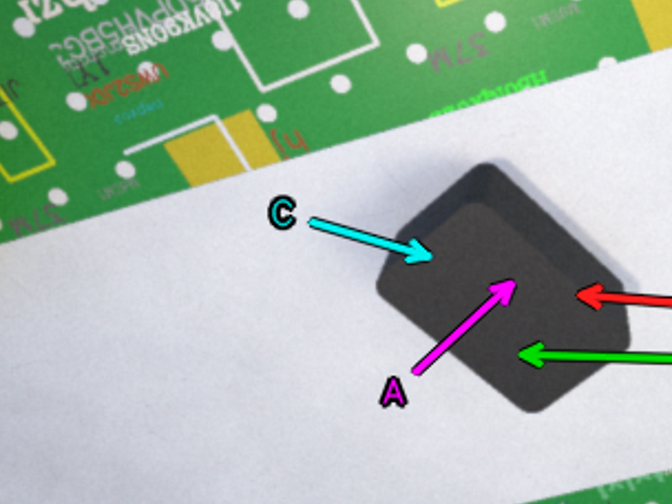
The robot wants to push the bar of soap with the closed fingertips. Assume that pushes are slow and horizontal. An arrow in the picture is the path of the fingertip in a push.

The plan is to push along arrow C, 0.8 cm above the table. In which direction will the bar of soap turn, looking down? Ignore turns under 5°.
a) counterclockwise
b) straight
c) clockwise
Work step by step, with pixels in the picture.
The push goes from (312, 222) to (427, 256).
In the picture, it goes mostly right.
The center of mass is at (508, 288). Projected to the push's height, it's at (509, 280).
The push's line passes through the center of mass.
Pushing right, through the center of mass, slides it with almost no turn.
Answer: b
